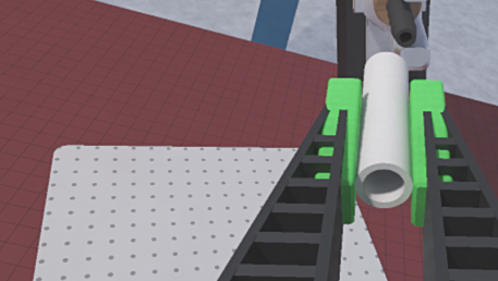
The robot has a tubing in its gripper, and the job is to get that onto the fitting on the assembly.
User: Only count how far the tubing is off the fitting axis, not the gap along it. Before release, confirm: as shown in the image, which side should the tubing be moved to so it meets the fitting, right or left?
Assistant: Right

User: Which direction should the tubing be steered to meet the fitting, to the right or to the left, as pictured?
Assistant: It should be steered to the right.

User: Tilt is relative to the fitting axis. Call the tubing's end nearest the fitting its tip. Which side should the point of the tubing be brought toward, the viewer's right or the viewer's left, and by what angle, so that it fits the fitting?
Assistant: The viewer's left, 5.4°

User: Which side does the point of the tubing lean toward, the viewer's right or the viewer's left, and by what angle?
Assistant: The viewer's right, 5.4°

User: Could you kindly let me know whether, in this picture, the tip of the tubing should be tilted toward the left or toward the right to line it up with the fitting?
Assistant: The tip should be tilted toward the left.
